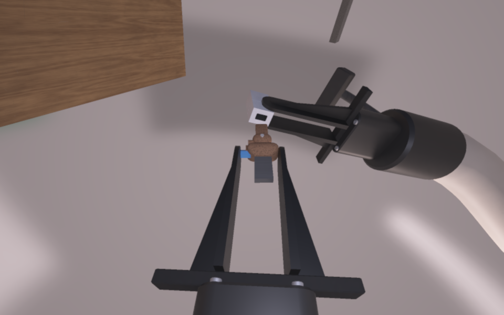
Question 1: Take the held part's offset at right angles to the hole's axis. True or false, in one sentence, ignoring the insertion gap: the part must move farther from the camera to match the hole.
False, it must not move farther from the camera.
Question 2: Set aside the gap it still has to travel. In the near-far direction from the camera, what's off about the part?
It's too far from the camera.
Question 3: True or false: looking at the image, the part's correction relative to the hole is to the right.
True
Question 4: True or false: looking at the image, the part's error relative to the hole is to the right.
False
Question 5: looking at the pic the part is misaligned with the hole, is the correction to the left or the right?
to the right
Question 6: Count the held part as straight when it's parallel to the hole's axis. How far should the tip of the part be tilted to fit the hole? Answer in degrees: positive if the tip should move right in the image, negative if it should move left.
-6°
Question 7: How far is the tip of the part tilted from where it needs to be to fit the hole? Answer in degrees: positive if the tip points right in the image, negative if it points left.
+6°
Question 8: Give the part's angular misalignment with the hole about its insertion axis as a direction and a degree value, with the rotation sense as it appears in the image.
anticlockwise 19 deg
